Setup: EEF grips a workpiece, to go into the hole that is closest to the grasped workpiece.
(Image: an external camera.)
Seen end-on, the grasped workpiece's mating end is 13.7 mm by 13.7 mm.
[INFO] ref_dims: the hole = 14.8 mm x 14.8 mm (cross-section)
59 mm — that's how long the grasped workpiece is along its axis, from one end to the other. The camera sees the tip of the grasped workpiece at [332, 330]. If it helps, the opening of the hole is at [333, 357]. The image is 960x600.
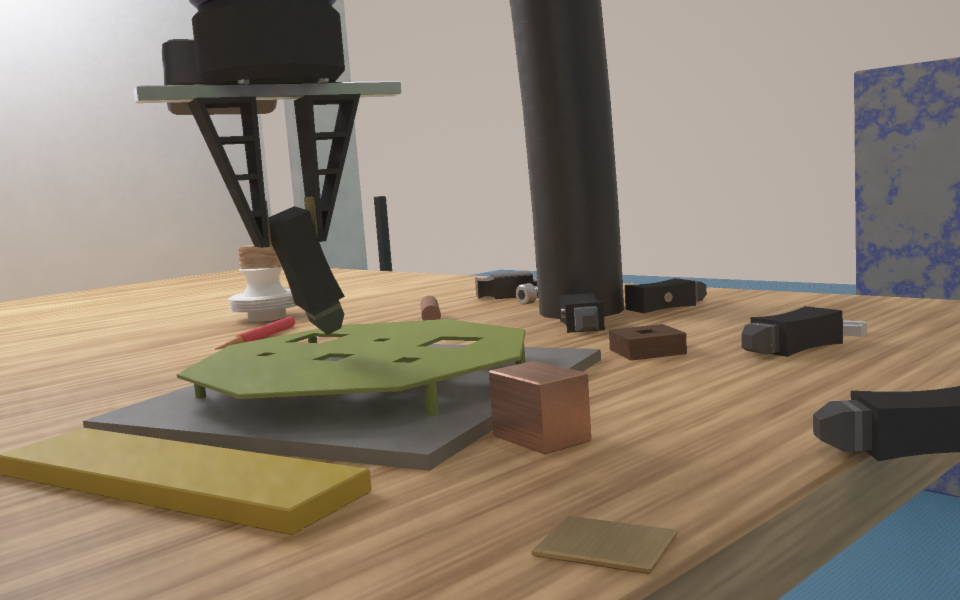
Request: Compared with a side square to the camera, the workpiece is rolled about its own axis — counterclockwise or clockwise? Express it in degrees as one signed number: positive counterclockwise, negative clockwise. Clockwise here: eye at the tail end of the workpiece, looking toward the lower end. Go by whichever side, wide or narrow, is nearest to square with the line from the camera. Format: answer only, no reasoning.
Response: 13
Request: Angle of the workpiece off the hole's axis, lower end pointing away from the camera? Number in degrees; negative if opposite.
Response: 11
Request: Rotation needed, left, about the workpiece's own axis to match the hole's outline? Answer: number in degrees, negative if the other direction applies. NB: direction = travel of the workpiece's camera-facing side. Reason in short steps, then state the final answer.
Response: Across its lower end, its midline runs from [325, 333] to [338, 326]
Matched to the hole, that would run from [328, 333] to [336, 326]
So it's rolled about 36° left
=> -36
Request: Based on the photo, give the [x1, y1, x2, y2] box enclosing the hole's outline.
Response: [310, 353, 355, 361]
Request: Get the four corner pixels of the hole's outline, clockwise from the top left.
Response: [310, 359], [330, 353], [355, 354], [336, 361]
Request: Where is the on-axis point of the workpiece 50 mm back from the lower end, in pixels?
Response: [291, 233]
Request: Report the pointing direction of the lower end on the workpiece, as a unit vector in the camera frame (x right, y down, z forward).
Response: [0.31, 0.88, 0.35]
